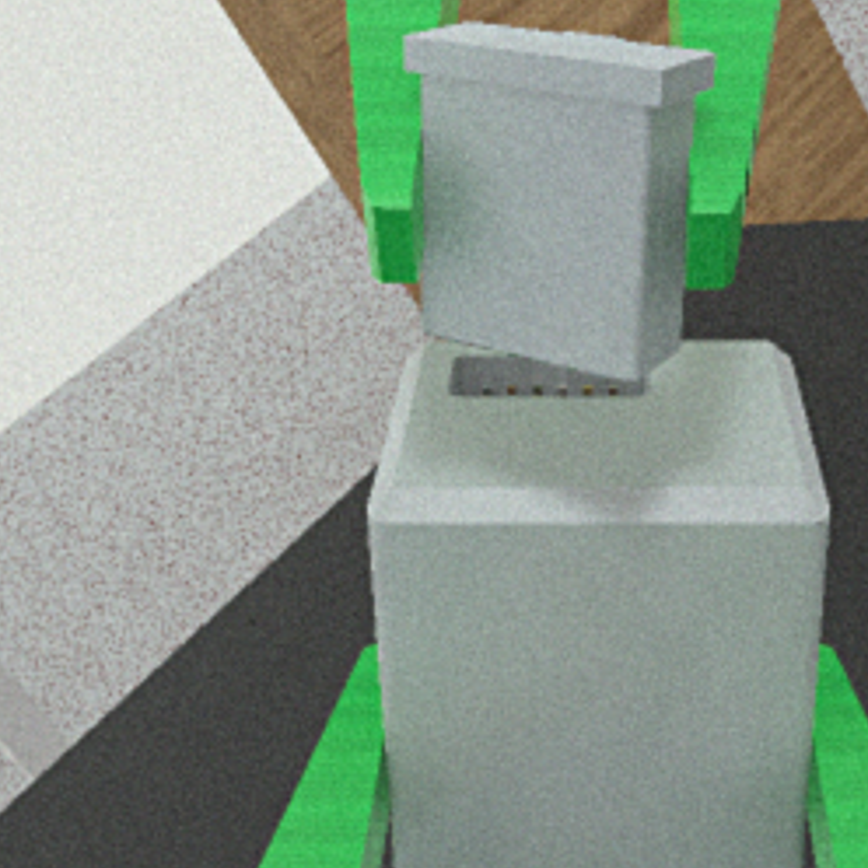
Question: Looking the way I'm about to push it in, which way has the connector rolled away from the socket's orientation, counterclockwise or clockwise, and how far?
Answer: Clockwise, 28°.
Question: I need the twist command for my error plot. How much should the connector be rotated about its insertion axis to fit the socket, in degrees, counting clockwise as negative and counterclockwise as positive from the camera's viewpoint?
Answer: 28°
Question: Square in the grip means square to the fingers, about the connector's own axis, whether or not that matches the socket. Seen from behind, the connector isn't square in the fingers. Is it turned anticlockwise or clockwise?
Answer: clockwise
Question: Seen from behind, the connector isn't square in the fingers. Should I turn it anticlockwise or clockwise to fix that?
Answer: anticlockwise
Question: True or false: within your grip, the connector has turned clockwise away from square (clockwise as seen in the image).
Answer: True
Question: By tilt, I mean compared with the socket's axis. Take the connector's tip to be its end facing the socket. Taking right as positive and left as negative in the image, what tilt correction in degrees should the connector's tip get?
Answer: 2°
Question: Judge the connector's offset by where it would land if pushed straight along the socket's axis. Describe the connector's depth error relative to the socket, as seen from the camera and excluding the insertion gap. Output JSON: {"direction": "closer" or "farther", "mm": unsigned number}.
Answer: {"direction": "closer", "mm": 22}
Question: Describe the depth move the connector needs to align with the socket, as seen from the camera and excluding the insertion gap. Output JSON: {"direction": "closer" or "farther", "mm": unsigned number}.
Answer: {"direction": "farther", "mm": 22}
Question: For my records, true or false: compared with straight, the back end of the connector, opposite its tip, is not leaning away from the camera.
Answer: False
